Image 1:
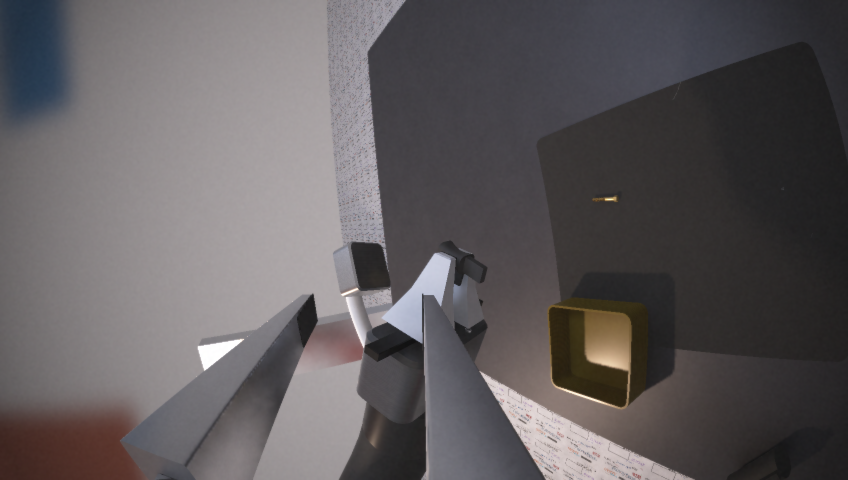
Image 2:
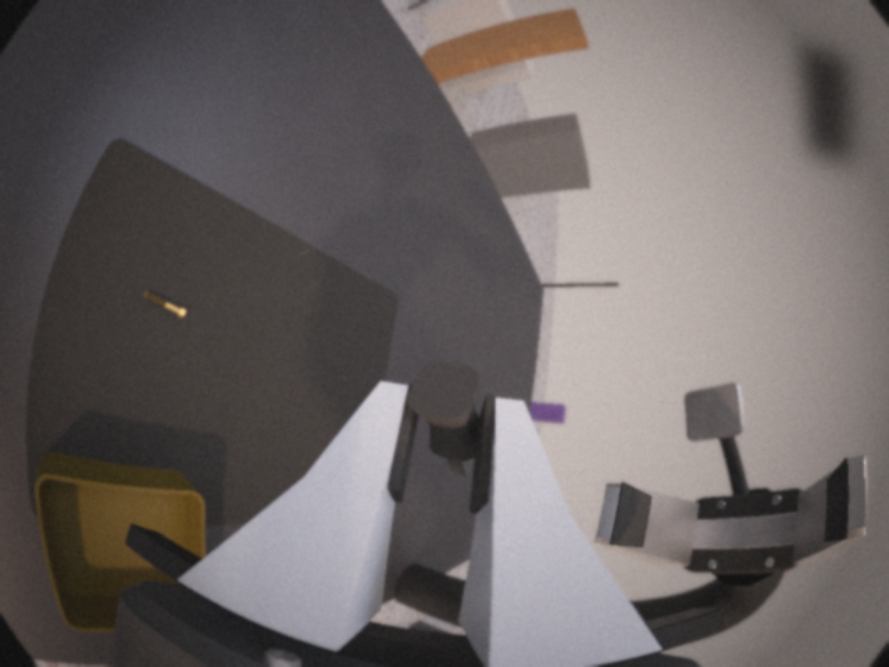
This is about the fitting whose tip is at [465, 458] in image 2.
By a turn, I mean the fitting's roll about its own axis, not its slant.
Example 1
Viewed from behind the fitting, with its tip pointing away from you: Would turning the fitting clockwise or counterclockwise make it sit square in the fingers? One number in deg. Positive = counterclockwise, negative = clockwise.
+11
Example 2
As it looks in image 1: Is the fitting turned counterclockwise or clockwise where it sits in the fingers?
counterclockwise
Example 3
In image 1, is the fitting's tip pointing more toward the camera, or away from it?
toward
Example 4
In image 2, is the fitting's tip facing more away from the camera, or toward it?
away
